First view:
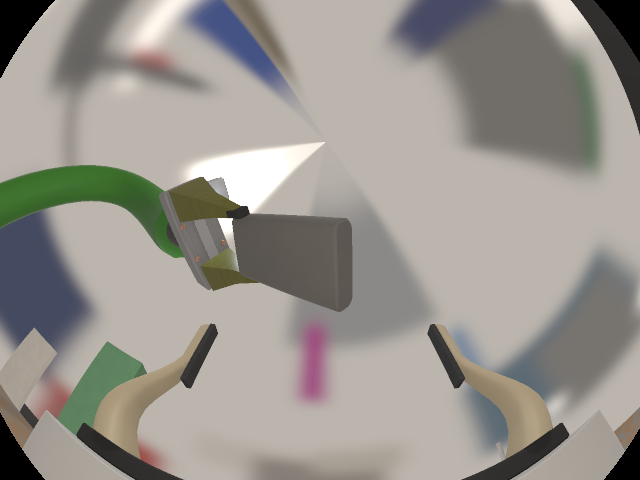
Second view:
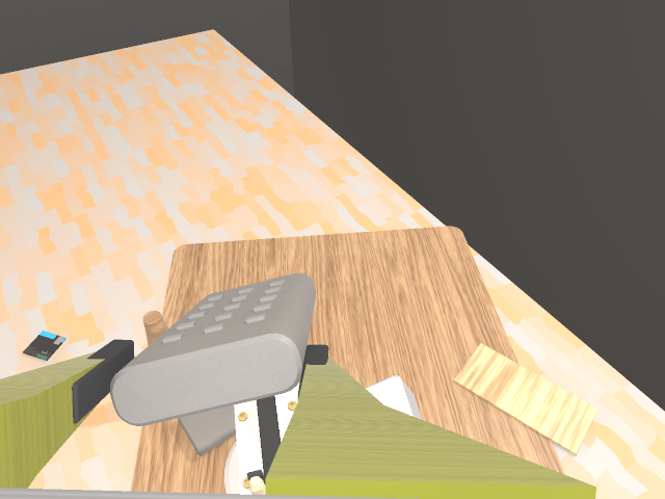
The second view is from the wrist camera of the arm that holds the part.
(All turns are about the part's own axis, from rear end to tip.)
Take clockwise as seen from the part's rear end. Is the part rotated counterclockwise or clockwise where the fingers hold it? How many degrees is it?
Counterclockwise, 15.1 degrees
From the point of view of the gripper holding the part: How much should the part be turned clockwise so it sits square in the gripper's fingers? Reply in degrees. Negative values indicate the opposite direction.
+15.1
